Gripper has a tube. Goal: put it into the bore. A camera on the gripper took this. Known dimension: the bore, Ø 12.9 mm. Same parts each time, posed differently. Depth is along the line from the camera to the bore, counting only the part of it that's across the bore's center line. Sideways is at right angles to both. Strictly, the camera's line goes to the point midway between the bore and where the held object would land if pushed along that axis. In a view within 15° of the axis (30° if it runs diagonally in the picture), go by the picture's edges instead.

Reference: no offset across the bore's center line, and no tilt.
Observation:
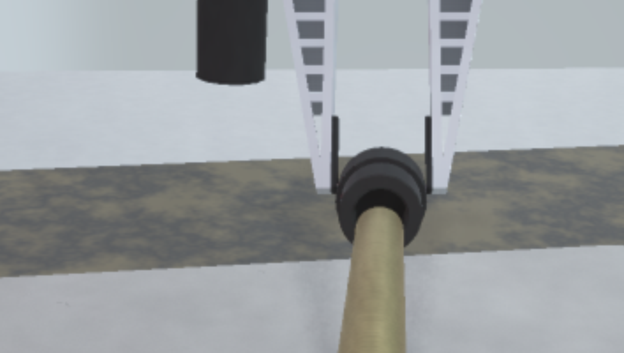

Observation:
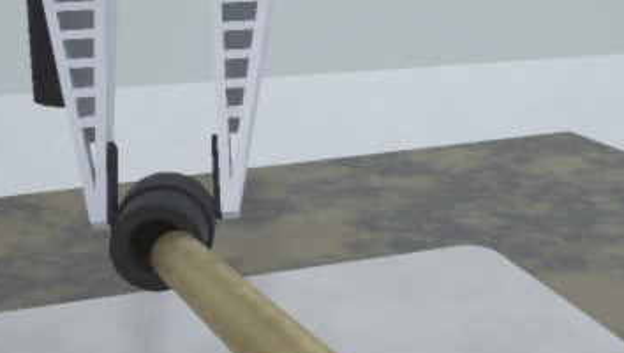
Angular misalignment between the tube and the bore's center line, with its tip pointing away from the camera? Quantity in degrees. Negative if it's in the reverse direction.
9
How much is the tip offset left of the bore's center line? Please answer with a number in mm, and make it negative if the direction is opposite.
-4.3
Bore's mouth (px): (156, 248)
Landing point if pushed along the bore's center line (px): (176, 250)

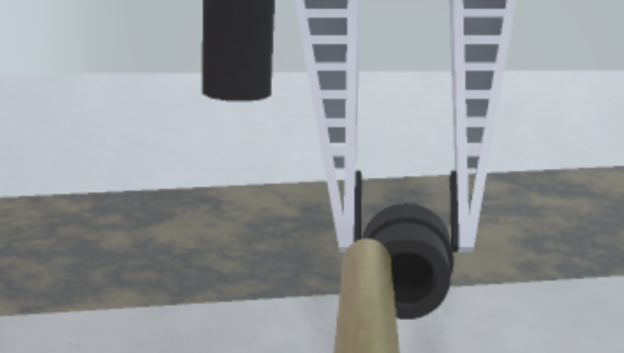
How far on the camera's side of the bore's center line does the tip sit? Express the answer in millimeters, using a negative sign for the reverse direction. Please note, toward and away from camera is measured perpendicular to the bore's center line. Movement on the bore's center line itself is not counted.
5.0
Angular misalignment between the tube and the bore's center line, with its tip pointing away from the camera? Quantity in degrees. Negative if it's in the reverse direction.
5
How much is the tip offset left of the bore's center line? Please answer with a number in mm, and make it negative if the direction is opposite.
9.6
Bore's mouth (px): (407, 279)
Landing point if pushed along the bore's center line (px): (367, 258)
